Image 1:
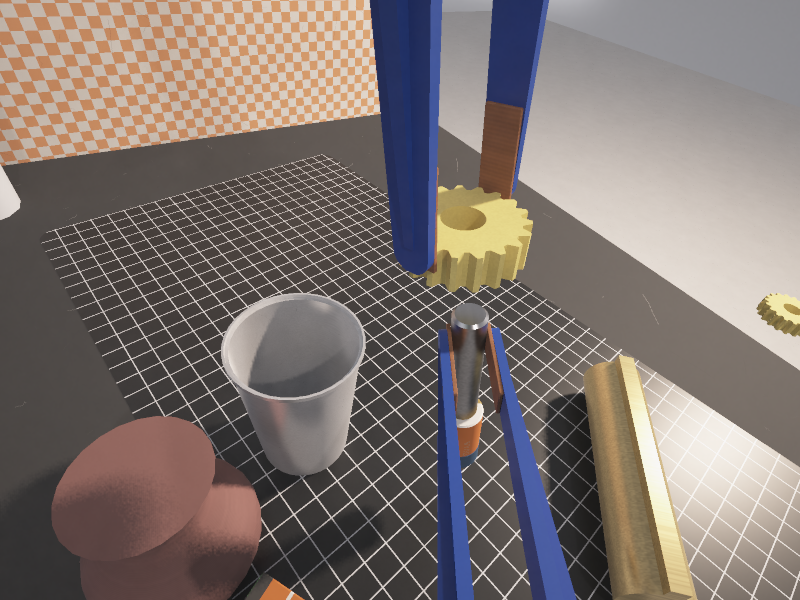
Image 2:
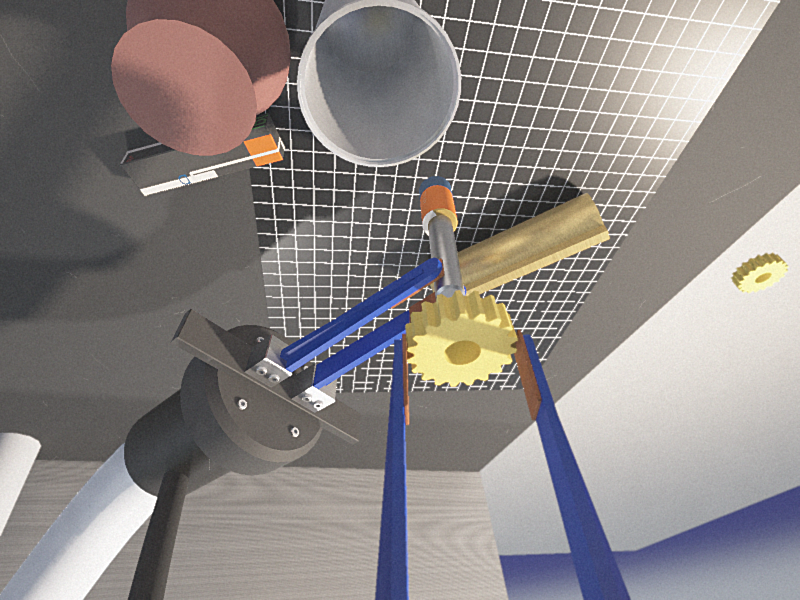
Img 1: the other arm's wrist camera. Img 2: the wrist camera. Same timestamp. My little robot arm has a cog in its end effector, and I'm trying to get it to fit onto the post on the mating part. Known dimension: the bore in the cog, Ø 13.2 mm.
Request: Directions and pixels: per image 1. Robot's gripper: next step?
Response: Swing the cog's back end 2° left, pivoting on its leading end. Shift the cog 5 mm right and 3 mm closer to the camera. Then push it straight on.
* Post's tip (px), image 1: [470, 313]
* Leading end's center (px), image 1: [459, 250]
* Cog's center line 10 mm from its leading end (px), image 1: [462, 222]
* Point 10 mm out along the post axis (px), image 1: [472, 291]
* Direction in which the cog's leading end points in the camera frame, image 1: [0.00, 0.75, 0.67]
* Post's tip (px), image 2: [450, 297]
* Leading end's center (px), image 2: [457, 329]
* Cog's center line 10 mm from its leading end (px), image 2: [461, 349]
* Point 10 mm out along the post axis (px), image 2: [452, 314]
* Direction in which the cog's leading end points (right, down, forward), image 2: [-0.06, -0.68, 0.73]
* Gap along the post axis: 24 mm
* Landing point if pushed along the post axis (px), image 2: [451, 287]
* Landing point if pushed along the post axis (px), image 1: [456, 306]
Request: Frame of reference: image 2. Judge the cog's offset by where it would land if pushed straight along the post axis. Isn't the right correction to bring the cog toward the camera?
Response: No
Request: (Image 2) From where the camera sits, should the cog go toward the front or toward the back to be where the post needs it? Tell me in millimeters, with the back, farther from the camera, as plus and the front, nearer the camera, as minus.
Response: +5 mm
